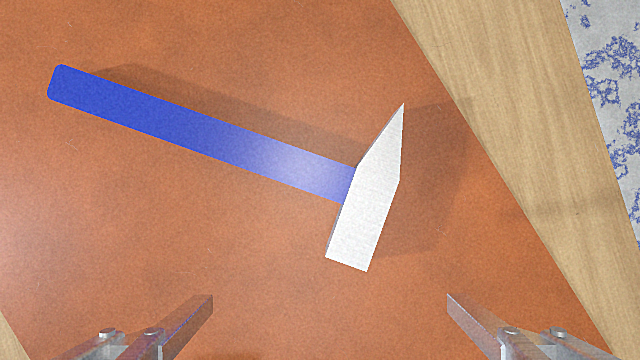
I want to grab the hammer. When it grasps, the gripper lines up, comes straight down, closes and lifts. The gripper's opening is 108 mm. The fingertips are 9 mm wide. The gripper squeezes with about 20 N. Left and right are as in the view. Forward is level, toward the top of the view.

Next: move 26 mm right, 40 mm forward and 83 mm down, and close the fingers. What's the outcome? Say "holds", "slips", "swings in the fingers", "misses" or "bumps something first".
holds
